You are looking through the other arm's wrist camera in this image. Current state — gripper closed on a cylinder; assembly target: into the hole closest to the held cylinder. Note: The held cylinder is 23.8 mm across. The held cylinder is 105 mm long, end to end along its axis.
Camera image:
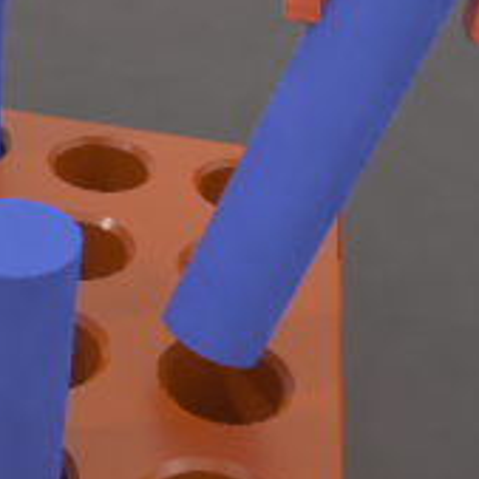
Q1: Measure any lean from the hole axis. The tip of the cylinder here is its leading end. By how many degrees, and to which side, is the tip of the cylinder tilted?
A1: 16° to the left
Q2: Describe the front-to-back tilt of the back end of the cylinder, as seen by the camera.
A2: Leaning away from the camera
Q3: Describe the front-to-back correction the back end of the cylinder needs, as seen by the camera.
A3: Leaning toward the camera
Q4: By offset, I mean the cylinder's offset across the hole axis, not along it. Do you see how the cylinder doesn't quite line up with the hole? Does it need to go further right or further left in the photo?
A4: It needs to go further right.
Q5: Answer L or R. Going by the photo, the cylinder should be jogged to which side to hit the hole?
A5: R
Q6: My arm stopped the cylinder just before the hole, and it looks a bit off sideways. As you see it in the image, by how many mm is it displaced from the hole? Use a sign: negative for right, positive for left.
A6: +5.2 mm
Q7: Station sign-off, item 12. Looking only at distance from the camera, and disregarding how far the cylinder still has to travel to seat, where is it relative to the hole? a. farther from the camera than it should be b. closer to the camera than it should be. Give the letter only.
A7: a
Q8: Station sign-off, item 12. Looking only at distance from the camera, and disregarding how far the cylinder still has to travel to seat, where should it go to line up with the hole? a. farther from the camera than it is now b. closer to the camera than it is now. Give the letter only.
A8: b
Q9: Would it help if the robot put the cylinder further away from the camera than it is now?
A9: No
